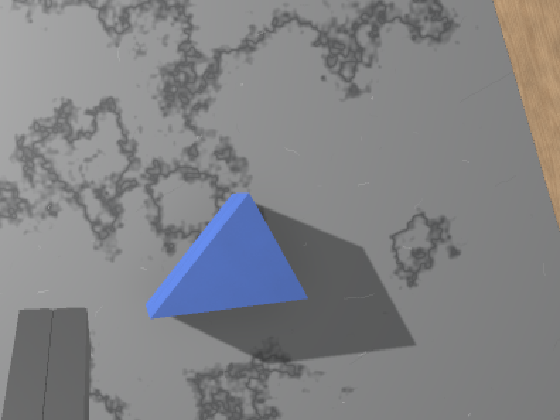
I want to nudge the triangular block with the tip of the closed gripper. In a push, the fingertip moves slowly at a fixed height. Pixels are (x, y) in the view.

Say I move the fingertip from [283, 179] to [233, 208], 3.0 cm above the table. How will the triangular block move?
It slides, and turns counterclockwise by about 30° (seen from above).
